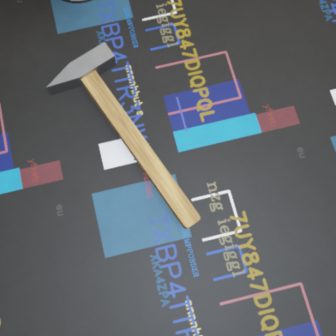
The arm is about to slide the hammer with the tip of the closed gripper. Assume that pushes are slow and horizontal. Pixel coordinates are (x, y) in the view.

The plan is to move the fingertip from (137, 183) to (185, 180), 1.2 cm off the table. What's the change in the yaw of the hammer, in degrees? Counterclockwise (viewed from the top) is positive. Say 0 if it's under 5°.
12
